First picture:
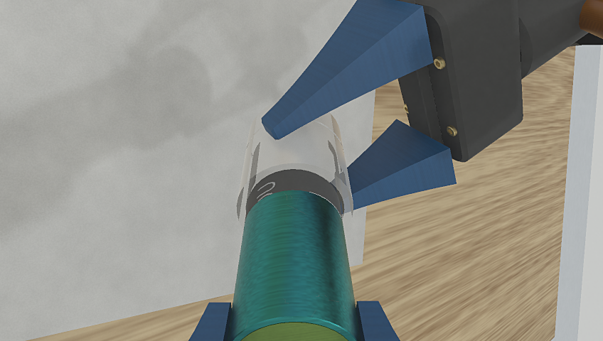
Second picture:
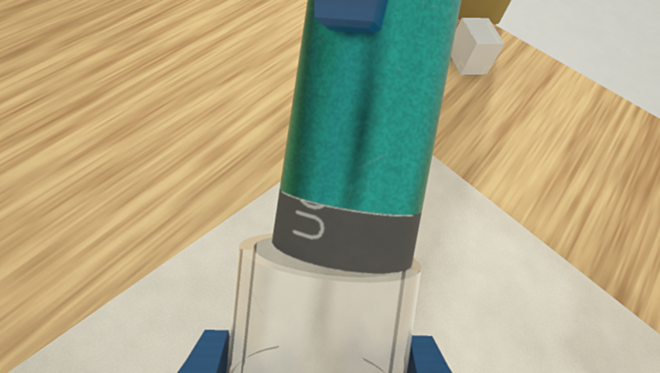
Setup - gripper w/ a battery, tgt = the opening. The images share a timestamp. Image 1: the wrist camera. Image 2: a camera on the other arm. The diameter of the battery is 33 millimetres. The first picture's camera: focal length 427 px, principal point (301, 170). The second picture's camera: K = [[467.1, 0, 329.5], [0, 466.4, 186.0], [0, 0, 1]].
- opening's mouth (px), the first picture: (295, 211)
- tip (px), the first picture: (293, 207)
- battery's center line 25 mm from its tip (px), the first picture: (293, 256)
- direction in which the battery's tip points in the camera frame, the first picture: [-0.02, -0.54, 0.84]
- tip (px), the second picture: (341, 251)
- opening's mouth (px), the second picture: (330, 253)
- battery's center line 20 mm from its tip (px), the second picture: (355, 167)
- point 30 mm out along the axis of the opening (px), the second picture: (345, 125)
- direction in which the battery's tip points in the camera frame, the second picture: [-0.16, 0.98, 0.12]
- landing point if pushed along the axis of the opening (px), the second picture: (341, 254)
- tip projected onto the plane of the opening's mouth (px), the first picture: (293, 205)

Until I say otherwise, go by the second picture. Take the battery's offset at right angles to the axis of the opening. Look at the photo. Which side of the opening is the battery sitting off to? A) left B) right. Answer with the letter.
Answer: B

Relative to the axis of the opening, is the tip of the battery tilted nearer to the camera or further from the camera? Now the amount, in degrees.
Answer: 1 degree further

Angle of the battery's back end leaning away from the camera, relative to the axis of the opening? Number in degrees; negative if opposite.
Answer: -1

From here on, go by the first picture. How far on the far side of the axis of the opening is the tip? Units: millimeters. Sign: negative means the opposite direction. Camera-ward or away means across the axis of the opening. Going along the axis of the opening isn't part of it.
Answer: -2.6

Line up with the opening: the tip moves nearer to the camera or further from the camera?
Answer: further
